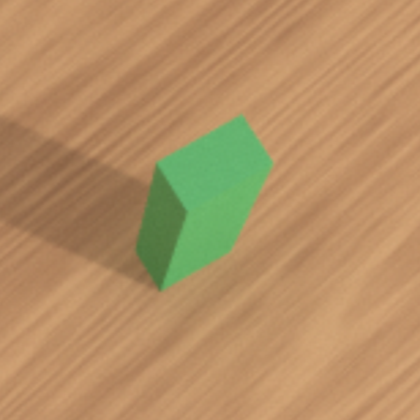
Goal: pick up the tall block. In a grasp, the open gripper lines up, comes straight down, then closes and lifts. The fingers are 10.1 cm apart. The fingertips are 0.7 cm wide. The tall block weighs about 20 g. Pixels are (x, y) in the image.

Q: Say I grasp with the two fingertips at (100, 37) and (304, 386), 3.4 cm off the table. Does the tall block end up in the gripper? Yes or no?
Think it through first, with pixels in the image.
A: Way in: clear.
The fingers overlap it by 4.3 cm from their tips.
Width at the pads: 1.3 cm
Once gripped, the pads press on it head-on.
Weight: about 20 g
Center of mass: (197, 211), 0.2 cm horizontally from the middle of where it's gripped
The pads can hold that.
Answer: Yes
